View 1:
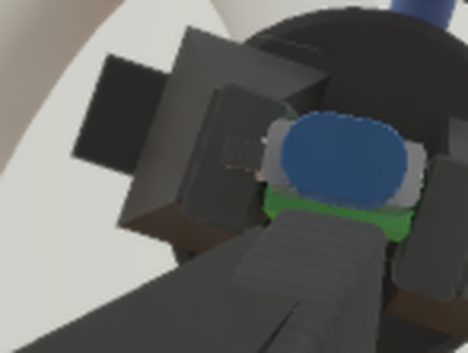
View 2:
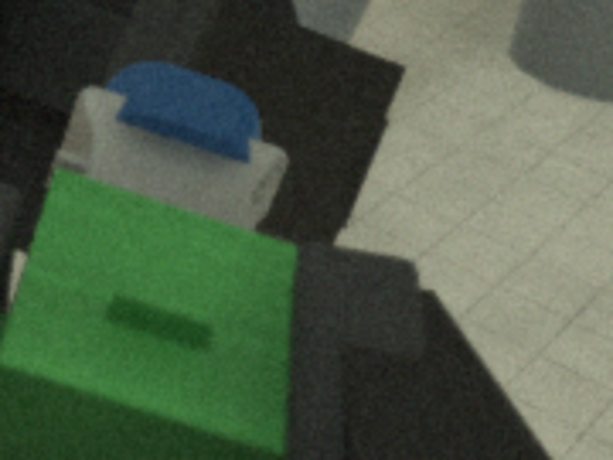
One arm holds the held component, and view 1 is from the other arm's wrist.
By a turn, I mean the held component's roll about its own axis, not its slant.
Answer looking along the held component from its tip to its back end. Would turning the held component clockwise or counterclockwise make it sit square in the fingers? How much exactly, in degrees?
9 degrees clockwise
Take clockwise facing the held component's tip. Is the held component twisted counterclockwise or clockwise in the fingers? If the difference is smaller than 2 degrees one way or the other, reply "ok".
counterclockwise
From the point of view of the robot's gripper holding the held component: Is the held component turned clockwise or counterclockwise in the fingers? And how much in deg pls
9 degrees clockwise
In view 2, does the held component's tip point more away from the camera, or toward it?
away
